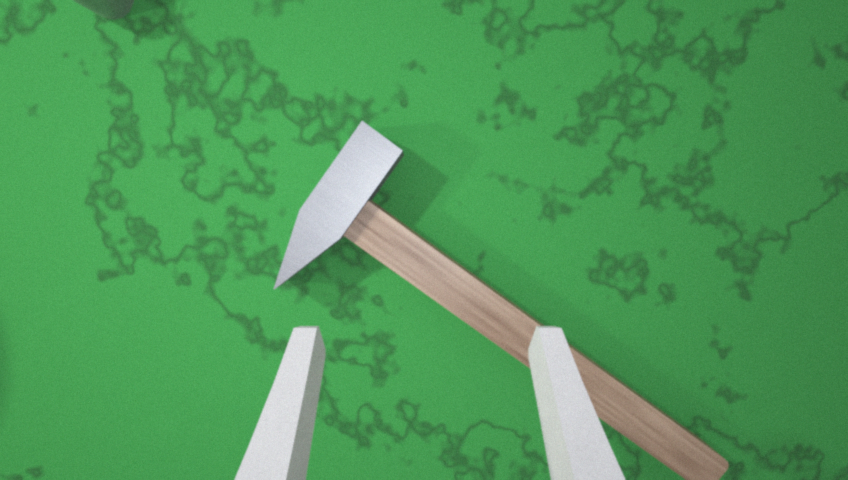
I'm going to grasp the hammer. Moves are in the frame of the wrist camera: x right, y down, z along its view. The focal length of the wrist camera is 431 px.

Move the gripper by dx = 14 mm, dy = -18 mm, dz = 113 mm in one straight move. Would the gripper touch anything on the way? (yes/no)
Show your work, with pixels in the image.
Path of the gripper's tip: [427, 337] to [451, 259]
Height above the table: 125 mm to 12 mm
After 104 mm, a finger hits the hammer at [392, 270].
Answer: yes

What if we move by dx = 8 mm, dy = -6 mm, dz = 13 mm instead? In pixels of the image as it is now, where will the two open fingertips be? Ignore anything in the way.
[356, 310] and [545, 310]

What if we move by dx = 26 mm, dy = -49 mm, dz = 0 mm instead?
[414, 167] and [623, 168]
